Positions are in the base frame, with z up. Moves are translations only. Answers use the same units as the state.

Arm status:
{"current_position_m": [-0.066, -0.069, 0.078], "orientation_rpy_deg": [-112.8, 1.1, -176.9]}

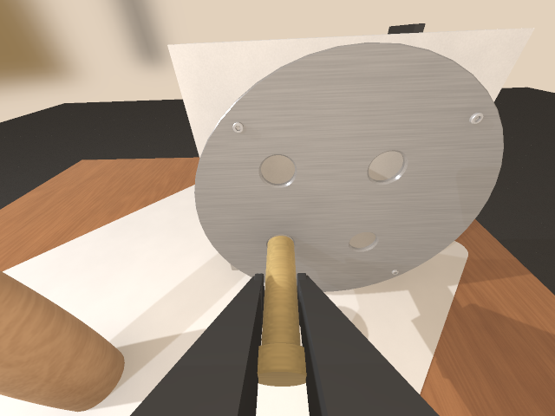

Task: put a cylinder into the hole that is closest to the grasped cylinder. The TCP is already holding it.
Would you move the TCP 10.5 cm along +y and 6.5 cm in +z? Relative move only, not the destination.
[0.000, 0.105, 0.065]
